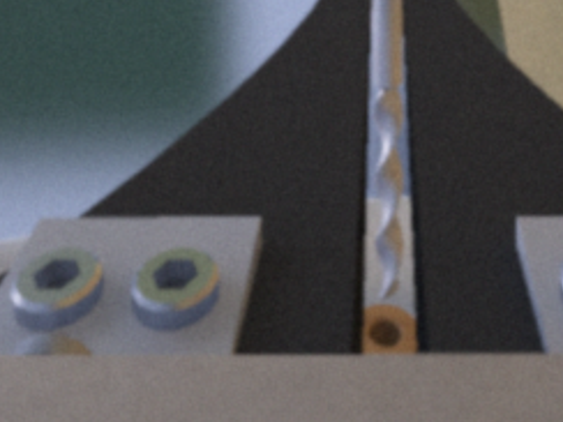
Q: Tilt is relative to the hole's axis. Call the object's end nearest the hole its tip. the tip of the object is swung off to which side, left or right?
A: right
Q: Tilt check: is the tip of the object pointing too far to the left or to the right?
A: right
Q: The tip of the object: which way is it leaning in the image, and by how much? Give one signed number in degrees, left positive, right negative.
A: -5°
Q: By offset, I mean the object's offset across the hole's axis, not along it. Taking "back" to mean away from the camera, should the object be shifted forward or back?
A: back
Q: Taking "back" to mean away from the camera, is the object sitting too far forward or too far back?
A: too far forward
